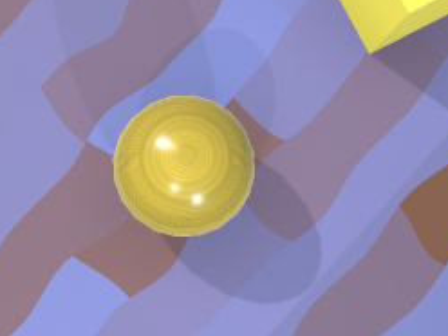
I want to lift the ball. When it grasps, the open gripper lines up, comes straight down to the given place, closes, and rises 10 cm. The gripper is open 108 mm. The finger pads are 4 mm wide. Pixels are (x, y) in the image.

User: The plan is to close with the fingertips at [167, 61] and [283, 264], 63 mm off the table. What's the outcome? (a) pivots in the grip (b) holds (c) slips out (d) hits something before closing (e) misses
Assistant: c
